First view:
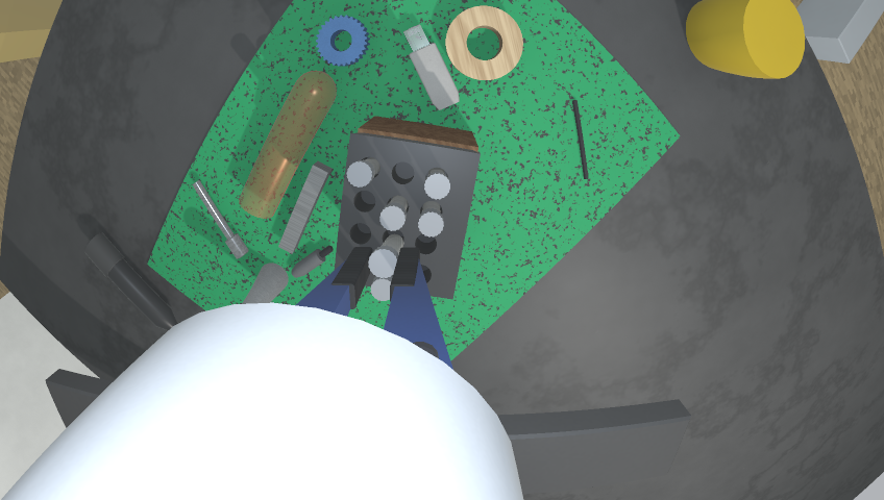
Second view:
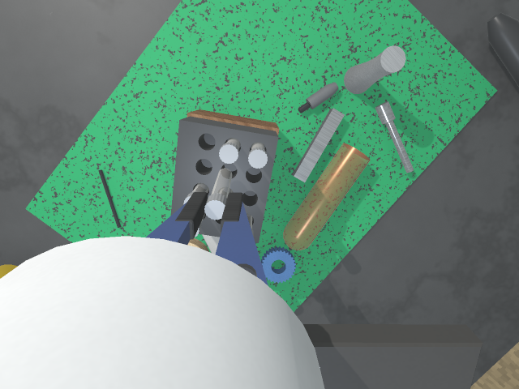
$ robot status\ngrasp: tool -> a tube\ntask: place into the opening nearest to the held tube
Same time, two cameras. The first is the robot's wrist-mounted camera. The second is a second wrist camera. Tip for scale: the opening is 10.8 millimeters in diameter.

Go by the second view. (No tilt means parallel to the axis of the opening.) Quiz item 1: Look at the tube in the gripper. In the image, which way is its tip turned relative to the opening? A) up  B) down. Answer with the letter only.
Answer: A

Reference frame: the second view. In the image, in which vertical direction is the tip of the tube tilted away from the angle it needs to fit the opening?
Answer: Up

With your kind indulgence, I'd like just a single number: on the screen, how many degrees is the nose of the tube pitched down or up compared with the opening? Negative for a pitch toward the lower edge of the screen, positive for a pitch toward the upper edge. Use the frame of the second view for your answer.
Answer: +6.7°

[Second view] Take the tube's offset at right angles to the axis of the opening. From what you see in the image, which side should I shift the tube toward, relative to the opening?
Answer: The right

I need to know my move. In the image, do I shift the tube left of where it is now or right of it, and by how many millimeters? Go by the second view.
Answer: Right of it, 1.5 mm

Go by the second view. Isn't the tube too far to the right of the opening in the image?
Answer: No
